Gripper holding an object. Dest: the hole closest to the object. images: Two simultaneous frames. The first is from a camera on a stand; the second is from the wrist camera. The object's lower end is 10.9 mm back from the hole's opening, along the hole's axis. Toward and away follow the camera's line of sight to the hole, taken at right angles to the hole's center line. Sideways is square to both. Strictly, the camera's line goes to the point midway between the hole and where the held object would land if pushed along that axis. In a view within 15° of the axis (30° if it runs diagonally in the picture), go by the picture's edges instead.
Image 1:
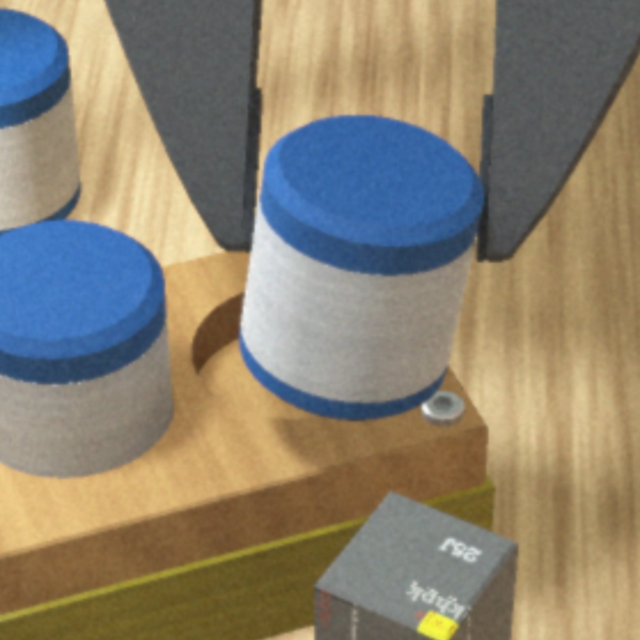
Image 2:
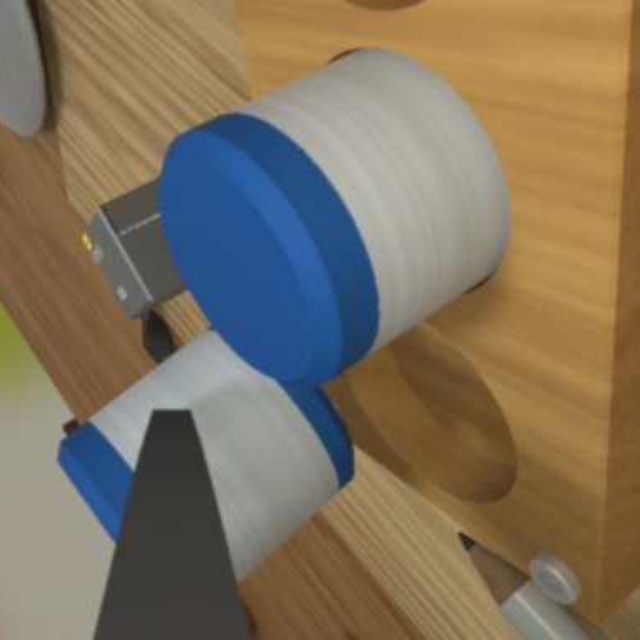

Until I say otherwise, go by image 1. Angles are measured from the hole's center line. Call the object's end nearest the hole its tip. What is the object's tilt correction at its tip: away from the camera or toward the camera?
The tip needs 3° away from the camera.

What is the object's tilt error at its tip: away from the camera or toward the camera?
The tip is off by 3° toward the camera.

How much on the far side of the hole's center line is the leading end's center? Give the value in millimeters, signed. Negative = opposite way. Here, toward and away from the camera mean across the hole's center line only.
-15.6

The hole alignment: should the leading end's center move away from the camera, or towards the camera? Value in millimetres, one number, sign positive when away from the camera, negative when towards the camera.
15.6

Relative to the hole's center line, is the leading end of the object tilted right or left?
left

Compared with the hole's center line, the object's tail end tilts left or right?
right
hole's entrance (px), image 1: [293, 348]
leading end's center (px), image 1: [341, 361]
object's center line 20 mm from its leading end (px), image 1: [360, 256]
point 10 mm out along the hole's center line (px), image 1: [293, 301]
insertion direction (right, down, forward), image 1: [0.03, 0.72, 0.70]
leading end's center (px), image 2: [289, 392]
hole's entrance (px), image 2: [418, 402]
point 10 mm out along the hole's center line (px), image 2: [369, 437]
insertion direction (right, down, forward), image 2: [0.83, -0.43, 0.36]
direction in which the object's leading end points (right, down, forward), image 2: [0.78, -0.55, 0.29]
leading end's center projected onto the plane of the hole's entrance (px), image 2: [339, 359]
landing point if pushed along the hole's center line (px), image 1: [341, 413]

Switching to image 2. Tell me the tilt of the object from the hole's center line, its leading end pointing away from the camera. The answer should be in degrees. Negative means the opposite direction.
-6
